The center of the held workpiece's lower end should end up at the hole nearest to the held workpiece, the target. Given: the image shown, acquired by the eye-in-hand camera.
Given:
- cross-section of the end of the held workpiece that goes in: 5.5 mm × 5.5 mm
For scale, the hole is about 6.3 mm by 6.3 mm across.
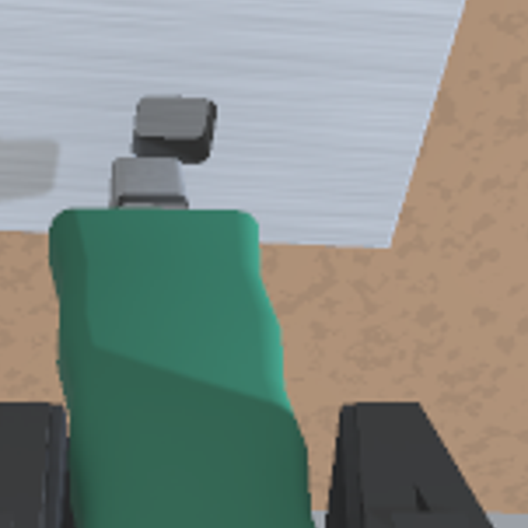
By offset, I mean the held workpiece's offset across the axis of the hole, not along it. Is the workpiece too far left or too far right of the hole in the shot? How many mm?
Left, 2.9 mm
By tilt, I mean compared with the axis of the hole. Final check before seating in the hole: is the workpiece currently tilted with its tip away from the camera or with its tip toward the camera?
It is tilted with its tip 3° away from the camera.
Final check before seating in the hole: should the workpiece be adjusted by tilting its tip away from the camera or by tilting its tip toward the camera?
It should be adjusted by tilting its tip 3° toward the camera.
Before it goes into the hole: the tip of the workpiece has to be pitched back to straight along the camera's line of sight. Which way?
Toward the lens
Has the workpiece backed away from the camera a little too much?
Yes
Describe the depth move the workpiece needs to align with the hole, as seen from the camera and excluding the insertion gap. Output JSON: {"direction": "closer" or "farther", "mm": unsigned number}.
{"direction": "closer", "mm": 1.1}
